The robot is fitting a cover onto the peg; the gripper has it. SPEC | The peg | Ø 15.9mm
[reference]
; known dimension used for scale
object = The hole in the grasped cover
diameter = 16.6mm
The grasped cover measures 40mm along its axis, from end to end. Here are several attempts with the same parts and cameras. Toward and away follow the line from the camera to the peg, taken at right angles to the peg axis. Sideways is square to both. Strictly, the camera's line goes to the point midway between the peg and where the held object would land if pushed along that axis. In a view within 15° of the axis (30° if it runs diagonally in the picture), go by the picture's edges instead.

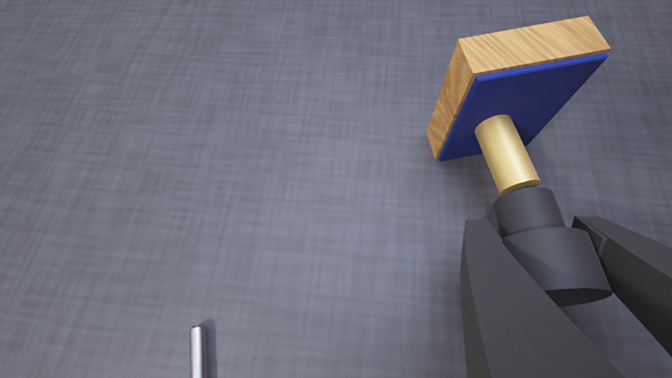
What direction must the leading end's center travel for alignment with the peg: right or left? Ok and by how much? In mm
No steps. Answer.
1.0 mm right
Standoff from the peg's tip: 4.9 mm

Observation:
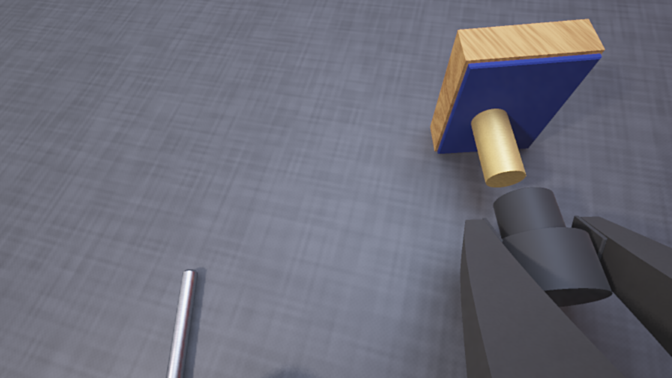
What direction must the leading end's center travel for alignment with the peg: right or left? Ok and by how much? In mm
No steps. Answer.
3.9 mm left
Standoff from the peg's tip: 10.1 mm

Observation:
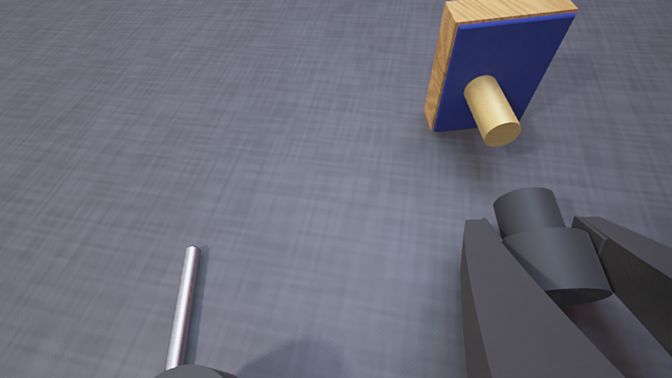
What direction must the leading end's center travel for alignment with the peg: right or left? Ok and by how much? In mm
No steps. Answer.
4.0 mm right
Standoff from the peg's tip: 30.6 mm

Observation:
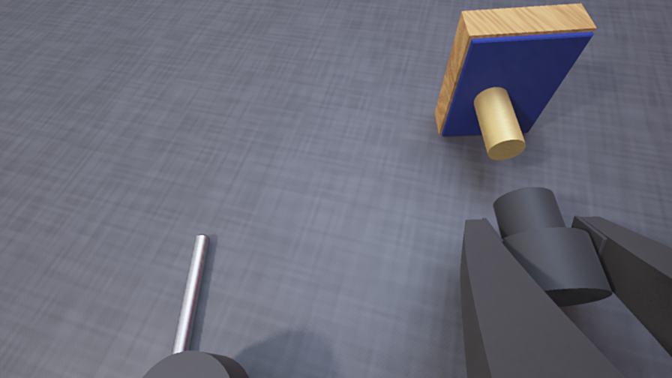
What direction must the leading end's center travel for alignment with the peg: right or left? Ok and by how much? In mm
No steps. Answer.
0.0 mm
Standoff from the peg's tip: 26.2 mm
